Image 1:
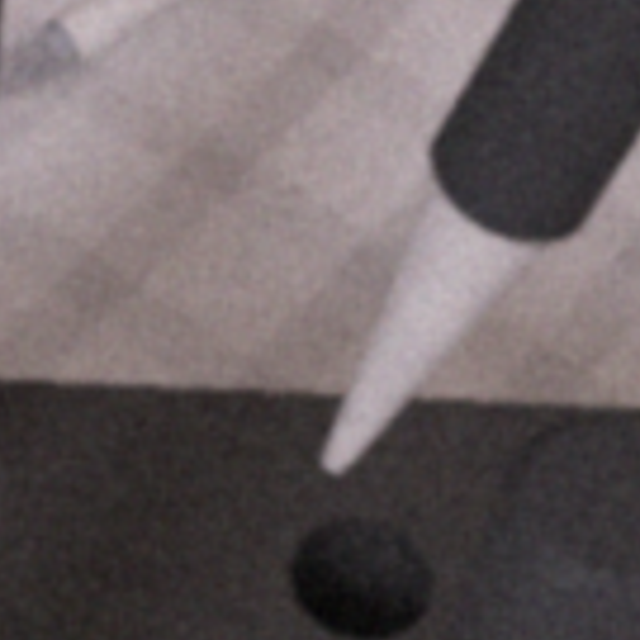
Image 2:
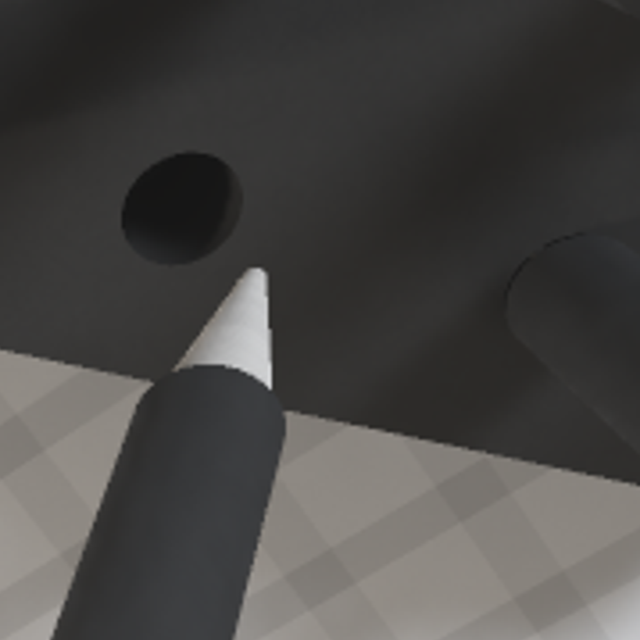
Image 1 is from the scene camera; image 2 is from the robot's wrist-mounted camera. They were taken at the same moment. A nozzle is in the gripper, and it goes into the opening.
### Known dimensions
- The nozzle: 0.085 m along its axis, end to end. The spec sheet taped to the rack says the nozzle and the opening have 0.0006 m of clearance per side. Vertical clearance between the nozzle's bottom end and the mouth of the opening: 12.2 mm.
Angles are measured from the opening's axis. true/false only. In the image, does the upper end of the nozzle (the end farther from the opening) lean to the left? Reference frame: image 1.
false

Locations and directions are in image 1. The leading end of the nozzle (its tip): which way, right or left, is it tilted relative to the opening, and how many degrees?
Left, 12°

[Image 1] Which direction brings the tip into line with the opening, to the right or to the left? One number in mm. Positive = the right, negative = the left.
+3.7

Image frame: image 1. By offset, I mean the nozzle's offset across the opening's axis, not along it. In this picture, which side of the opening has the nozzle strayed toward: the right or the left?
It has strayed toward the left.

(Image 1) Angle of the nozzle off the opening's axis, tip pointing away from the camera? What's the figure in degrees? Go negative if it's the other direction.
-17

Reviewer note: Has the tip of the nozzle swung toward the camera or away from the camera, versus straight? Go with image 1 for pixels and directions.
The tip has swung 17° toward the camera.

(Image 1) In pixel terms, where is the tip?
[334, 462]

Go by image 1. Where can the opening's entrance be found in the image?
[361, 578]

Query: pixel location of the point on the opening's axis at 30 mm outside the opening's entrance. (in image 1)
[440, 317]

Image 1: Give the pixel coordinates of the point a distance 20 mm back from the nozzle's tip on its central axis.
[472, 238]

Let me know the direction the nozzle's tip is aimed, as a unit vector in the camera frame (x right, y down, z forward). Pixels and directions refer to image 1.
[-0.32, 0.71, 0.63]

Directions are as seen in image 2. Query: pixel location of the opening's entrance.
[181, 209]

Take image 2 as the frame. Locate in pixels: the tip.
[254, 277]

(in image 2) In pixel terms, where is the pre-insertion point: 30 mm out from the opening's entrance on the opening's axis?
[274, 331]

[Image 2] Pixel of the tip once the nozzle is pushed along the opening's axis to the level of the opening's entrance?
[218, 231]

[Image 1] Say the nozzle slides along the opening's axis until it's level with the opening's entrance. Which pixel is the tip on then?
[306, 562]
